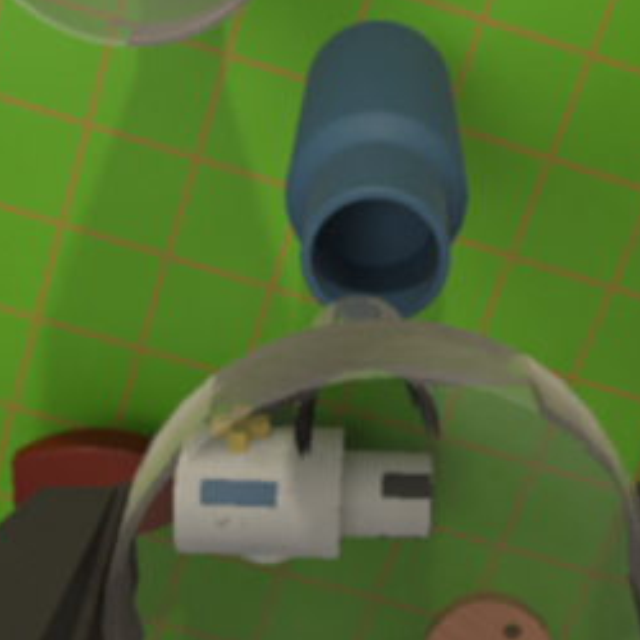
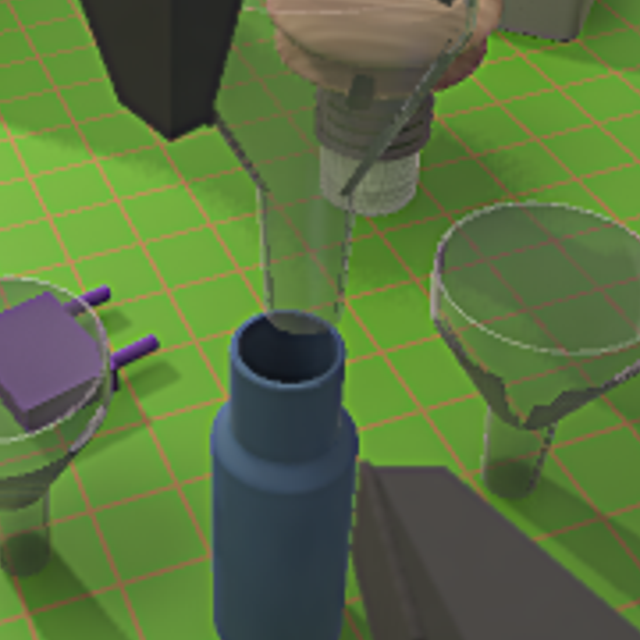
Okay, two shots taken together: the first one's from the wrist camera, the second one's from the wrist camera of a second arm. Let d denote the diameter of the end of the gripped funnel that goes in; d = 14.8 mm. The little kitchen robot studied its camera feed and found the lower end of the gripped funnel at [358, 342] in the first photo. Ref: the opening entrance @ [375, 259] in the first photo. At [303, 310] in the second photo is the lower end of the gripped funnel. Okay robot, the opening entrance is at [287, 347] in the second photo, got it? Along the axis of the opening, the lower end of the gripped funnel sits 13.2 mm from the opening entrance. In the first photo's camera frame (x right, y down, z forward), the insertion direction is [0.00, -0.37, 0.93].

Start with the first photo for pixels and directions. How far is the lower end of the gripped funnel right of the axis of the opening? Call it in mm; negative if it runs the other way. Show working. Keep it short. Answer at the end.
Tip at [358, 342], opening at [375, 259]
Gap along the axis ≈ 13.2 mm
Pushed straight in, it lands at [360, 296]
Its miss has a component of 13.8 px left
Scale that way ≈ 7.93 px/mm
Offset = 13.8 / 7.93 = 1.7 mm
=> -1.7
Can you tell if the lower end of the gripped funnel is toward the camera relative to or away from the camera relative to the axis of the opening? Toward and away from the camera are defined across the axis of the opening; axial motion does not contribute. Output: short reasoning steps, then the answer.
The first photo: tip at [358, 342], opening at [375, 259]
The second photo: tip at [303, 310], opening at [287, 347]
Let g be the gap along the axis, d the offset away from the first photo's camera, and s the offset to the right in the first photo
s ≈ -1.7 mm
In the first photo it looks 9.9 mm out along the axis: 0.39 g + 0.92 d + 0.01 s = 9.9
In the second photo it looks 5.7 mm out along the axis: 0.71 g - 0.52 d + 0.48 s = 5.7
Solving: g = 13.0 mm, d = 5.3 mm
=> Away
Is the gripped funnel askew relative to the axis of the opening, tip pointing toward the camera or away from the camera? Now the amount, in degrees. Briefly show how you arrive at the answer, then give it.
Tip at [358, 342]
50 mm back along its center line: [380, 561]
If it were straight, that would be at [346, 607]
The difference has a component of 44.8 px toward the camera
At about 9.97 px/mm, that's 44.8 / 9.97 = 4.5 mm
Its rear end leans asin(4.5 / 50) = 5° that way, so its tip points away from the camera
=> Away, 5 degrees
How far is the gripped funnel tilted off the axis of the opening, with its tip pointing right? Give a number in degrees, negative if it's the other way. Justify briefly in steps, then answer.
Tip at [358, 342]
50 mm back along its center line: [380, 561]
If it were straight, that would be at [346, 607]
The difference has a component of 32.6 px right
At about 11.95 px/mm, that's 32.6 / 11.95 = 2.7 mm
Its rear end leans asin(2.7 / 50) = 3° that way, so its tip points left
=> -3
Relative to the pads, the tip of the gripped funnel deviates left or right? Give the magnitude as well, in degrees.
Left, 3 degrees
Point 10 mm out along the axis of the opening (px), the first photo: [374, 291]
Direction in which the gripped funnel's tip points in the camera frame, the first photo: [-0.06, -0.29, 0.96]
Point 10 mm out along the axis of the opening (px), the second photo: [289, 302]
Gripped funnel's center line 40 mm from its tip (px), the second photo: [308, 80]
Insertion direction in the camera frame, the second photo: [0.06, 0.77, 0.64]
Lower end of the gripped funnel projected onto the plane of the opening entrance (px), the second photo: [300, 370]
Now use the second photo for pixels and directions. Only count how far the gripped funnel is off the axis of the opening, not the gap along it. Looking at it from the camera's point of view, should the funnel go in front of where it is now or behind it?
behind
